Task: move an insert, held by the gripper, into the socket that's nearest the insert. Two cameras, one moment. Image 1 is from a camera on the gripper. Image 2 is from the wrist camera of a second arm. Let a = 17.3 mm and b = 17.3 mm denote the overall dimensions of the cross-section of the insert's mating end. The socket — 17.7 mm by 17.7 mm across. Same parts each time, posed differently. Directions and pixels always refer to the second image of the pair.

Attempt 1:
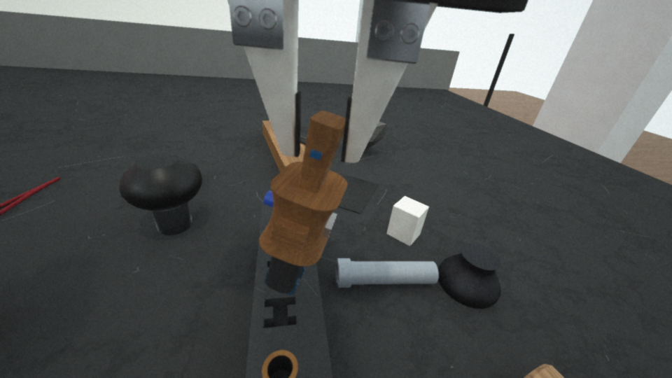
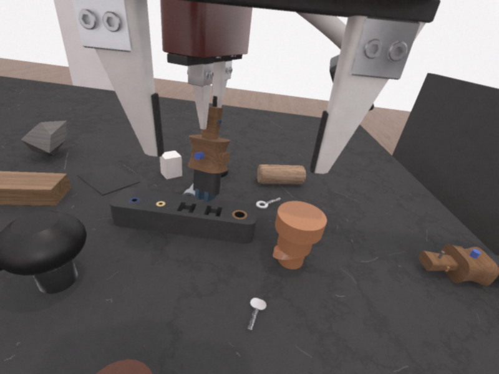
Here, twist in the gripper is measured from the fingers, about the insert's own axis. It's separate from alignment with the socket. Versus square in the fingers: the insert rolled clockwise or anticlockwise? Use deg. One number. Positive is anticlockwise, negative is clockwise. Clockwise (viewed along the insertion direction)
-10
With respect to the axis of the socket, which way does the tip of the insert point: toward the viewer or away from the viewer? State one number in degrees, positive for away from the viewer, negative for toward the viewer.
-12
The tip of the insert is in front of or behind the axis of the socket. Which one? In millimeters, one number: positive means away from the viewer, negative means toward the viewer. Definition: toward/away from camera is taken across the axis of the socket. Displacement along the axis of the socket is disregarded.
3.9
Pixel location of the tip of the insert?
[205, 198]
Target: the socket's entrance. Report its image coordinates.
[213, 210]
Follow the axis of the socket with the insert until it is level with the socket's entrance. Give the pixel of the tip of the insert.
[205, 208]
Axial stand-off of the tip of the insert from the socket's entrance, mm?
13.2 mm

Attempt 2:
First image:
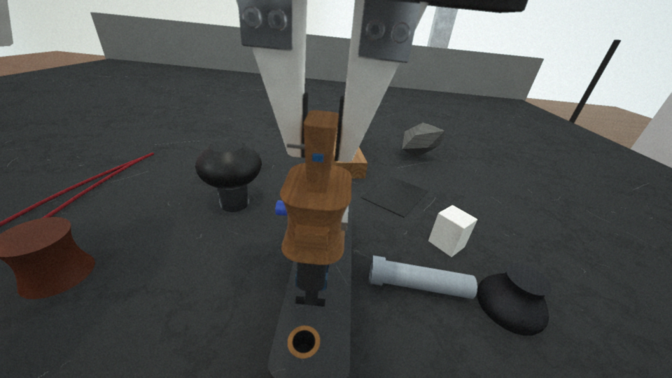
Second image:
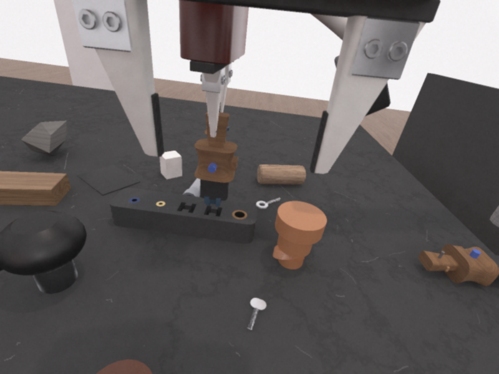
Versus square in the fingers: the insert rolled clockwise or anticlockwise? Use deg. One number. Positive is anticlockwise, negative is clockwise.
0
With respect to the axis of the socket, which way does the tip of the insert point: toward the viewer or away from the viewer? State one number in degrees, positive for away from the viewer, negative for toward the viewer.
0
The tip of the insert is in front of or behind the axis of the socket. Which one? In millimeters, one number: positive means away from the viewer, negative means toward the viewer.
0.0
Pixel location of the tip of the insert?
[213, 202]
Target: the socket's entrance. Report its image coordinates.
[213, 210]
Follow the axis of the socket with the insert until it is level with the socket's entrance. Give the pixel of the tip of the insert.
[213, 210]
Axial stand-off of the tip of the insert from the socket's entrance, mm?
11.3 mm
